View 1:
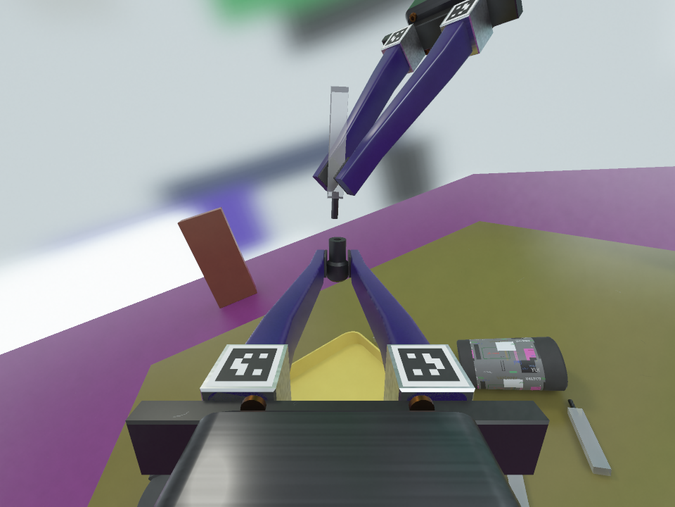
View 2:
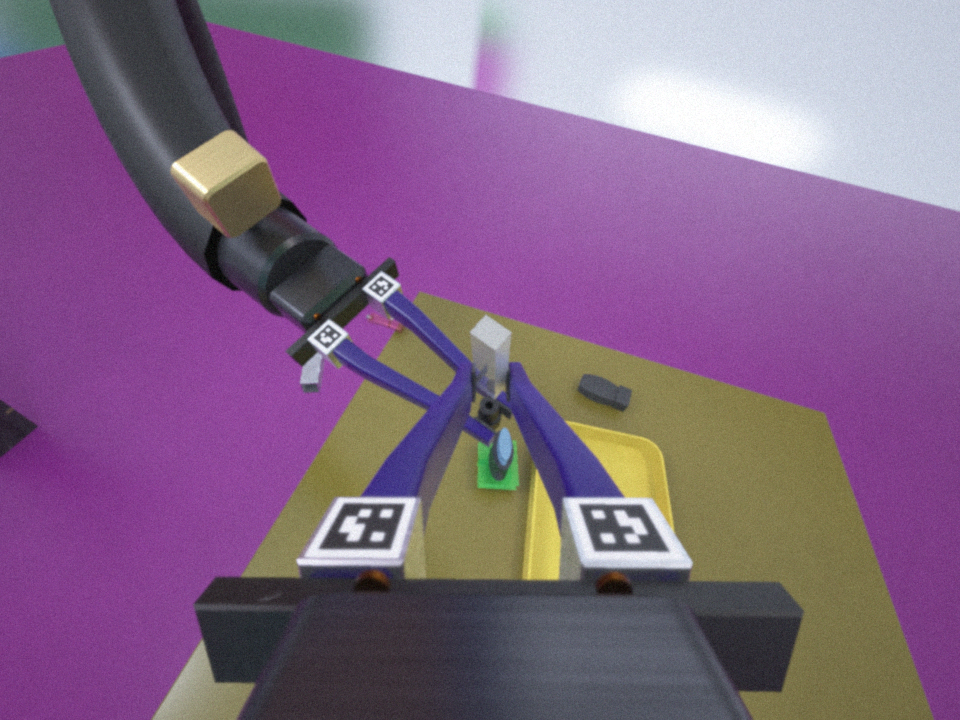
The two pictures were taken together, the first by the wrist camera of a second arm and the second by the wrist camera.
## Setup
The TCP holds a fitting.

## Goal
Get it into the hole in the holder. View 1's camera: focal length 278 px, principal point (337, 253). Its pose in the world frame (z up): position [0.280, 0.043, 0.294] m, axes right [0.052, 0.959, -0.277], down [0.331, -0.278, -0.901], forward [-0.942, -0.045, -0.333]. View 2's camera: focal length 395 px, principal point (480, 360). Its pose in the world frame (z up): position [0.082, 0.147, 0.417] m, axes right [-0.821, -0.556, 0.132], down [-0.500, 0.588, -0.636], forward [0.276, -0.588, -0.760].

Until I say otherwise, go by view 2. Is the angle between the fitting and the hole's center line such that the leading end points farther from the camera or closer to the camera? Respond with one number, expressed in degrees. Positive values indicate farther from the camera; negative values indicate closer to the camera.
3
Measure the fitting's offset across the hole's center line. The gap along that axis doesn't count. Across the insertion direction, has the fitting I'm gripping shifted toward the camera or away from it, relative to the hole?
It has shifted away from the camera.
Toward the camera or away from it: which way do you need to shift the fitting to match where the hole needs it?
Toward
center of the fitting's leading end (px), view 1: (334, 218)
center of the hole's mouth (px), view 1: (337, 239)
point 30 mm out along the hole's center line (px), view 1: (337, 187)
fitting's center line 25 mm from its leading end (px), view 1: (336, 173)
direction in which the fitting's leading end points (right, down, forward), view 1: [-0.05, 0.95, 0.30]
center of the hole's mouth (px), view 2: (489, 405)
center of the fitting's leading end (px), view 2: (491, 393)
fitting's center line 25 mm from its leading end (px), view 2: (490, 375)
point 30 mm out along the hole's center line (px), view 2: (488, 382)
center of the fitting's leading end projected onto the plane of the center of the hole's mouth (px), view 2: (491, 402)
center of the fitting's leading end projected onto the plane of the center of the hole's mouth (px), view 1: (334, 239)
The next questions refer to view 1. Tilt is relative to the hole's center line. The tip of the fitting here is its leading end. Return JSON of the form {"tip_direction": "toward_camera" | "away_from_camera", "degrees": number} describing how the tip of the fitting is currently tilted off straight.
{"tip_direction": "toward_camera", "degrees": 2}
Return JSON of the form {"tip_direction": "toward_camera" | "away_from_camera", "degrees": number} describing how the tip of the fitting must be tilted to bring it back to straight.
{"tip_direction": "away_from_camera", "degrees": 2}
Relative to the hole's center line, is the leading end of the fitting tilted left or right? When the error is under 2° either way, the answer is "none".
left
